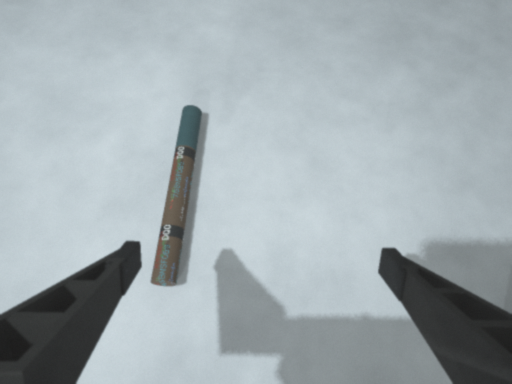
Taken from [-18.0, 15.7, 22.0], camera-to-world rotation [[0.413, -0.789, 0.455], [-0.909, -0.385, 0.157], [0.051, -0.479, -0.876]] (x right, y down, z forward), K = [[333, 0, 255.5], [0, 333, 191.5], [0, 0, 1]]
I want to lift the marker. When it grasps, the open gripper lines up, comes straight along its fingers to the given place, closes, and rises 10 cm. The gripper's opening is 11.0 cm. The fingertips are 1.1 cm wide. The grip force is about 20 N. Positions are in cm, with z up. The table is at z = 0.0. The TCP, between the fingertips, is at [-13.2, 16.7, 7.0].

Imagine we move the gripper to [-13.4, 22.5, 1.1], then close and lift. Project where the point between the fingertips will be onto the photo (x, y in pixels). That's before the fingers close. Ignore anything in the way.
[172, 250]

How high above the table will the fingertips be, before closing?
1.1 cm

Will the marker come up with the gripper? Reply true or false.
true

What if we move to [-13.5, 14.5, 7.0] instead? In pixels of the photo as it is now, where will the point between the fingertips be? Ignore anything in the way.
[304, 283]

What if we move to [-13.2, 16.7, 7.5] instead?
[262, 254]

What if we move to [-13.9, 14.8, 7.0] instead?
[295, 288]

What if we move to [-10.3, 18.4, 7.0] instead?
[254, 193]
